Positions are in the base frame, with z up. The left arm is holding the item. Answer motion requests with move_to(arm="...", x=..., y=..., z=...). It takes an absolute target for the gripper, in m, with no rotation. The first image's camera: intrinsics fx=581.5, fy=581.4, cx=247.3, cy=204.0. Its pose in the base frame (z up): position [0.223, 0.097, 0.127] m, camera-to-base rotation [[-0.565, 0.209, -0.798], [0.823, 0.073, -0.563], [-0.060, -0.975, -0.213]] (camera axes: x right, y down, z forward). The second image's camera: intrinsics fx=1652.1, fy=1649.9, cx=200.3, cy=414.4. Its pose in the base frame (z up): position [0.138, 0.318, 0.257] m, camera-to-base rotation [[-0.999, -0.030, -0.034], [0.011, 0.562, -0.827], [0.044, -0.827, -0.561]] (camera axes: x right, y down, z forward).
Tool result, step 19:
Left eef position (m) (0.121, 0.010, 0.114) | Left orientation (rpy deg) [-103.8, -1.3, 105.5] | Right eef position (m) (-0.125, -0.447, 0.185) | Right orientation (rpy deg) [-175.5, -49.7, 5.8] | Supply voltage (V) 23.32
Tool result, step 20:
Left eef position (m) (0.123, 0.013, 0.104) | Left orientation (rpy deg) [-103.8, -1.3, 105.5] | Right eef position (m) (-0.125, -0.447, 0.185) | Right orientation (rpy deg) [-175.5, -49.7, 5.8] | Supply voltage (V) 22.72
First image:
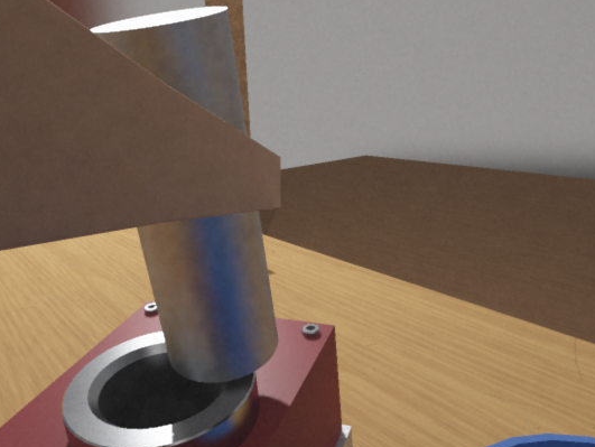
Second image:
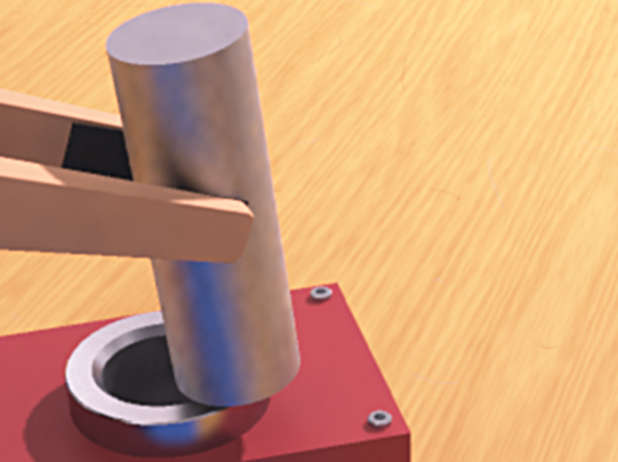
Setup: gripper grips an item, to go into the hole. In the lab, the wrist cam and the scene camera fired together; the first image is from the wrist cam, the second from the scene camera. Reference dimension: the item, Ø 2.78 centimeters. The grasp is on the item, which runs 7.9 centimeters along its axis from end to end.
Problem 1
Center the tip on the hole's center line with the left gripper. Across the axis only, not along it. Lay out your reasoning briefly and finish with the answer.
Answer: Now at (0.123, 0.013, 0.104)
Move by (0.016, -0.008, -0.002)
x: 0.123 + 0.016 = 0.139
y: 0.013 - 0.008 = 0.005
z: 0.104 - 0.002 = 0.102
Answer: move_to(arm="left", x=0.139, y=0.005, z=0.102)

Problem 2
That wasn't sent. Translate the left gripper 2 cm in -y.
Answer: move_to(arm="left", x=0.123, y=-0.007, z=0.104)

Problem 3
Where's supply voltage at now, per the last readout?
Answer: 22.72 V
